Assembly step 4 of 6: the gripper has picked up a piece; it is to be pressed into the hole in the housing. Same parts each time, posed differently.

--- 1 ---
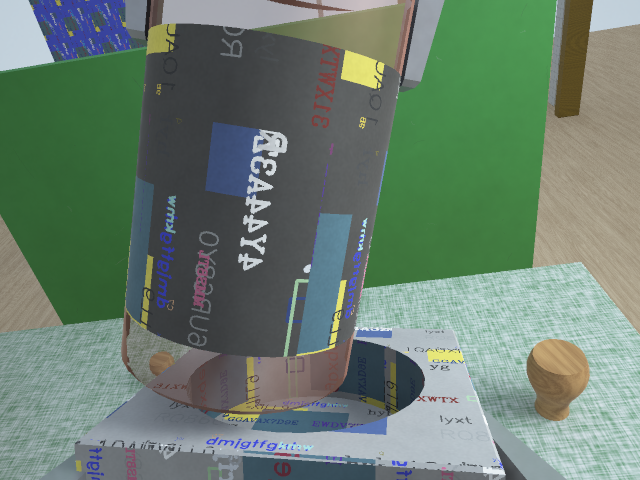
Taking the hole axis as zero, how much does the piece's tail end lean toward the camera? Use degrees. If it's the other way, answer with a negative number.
6
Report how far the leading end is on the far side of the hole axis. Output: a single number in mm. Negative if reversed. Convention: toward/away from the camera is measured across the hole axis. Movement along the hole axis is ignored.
-6.4
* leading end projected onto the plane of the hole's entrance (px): x=239, y=386
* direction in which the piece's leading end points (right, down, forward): [-0.16, 0.97, 0.19]

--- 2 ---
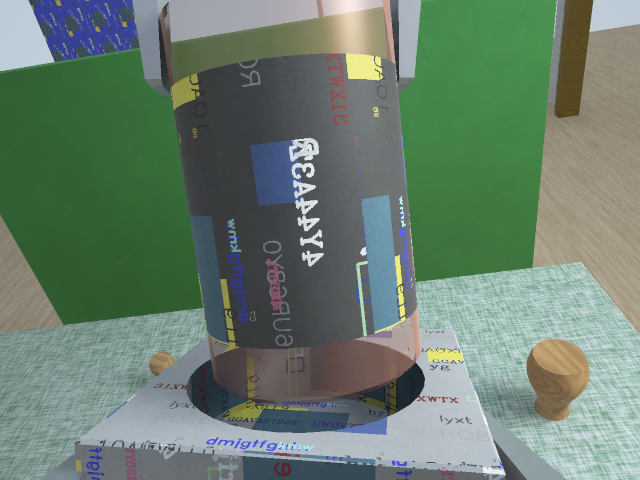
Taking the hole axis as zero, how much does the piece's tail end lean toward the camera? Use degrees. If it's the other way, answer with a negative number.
1
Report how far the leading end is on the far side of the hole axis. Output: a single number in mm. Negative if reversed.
-0.1
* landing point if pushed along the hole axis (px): x=318, y=373
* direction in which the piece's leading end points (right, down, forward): [0.11, 0.99, 0.13]

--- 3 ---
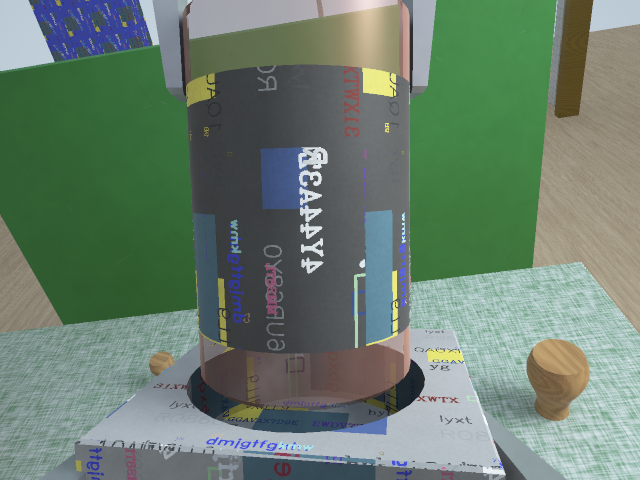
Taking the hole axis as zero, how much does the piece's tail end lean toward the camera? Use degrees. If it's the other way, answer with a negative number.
0
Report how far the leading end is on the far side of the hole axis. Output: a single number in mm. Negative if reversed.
0.0
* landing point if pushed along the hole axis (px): x=306, y=373
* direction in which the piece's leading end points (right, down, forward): [0.02, 0.99, 0.11]

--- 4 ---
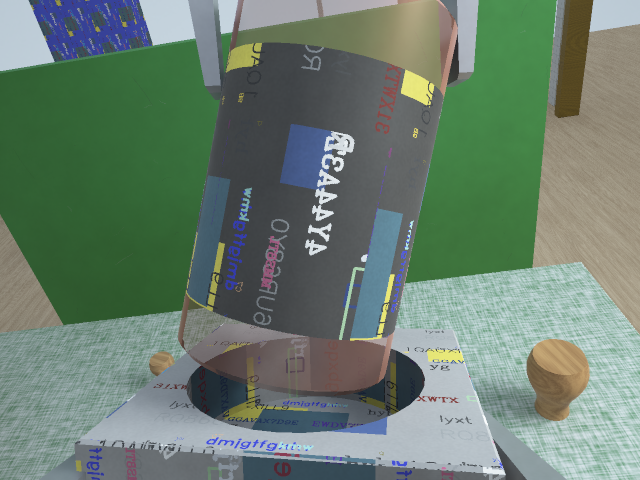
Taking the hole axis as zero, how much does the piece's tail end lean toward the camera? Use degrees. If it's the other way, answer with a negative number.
-2
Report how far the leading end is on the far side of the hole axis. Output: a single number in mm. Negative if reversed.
-0.3
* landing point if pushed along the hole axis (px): x=283, y=374
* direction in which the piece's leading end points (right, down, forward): [-0.19, 0.98, 0.07]

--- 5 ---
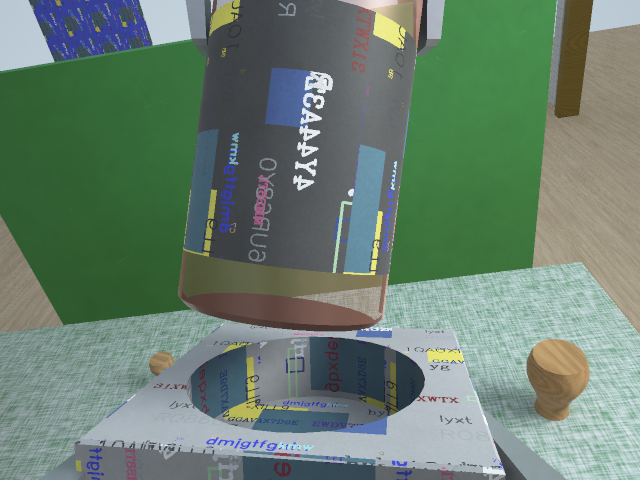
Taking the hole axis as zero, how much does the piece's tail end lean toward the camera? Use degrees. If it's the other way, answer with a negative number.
-5
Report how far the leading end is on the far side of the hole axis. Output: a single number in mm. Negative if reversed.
3.9
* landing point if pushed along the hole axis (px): x=283, y=369
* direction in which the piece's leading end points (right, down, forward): [-0.12, 0.99, 0.01]

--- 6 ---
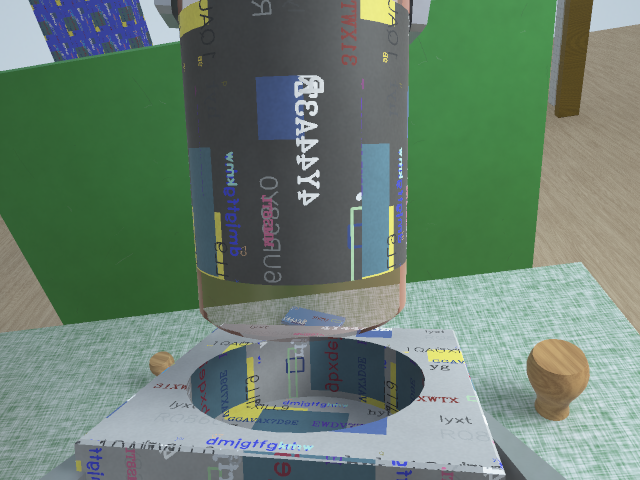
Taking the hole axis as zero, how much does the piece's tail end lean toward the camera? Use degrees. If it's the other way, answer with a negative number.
4
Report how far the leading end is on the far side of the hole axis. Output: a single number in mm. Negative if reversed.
4.0
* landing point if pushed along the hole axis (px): x=305, y=368
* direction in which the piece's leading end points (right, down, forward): [0.02, 0.98, 0.19]

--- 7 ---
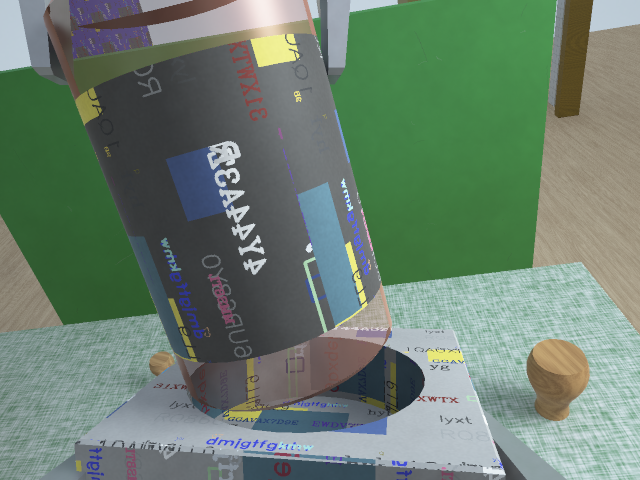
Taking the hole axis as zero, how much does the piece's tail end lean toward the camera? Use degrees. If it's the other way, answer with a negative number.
7
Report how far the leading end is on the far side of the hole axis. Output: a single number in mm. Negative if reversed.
-1.6
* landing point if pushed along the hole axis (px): x=292, y=376
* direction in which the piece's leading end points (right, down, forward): [0.27, 0.93, 0.24]

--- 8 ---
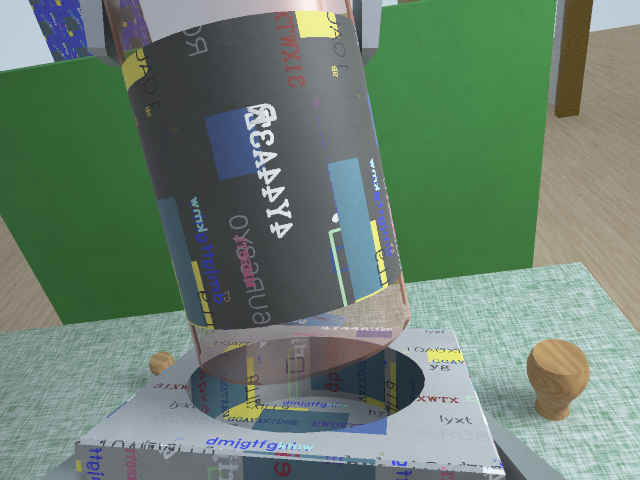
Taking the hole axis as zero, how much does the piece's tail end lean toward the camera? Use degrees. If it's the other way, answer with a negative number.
2
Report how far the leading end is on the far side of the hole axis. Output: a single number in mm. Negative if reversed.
-3.2
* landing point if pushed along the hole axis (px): x=307, y=377
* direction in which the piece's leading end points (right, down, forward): [0.21, 0.97, 0.15]
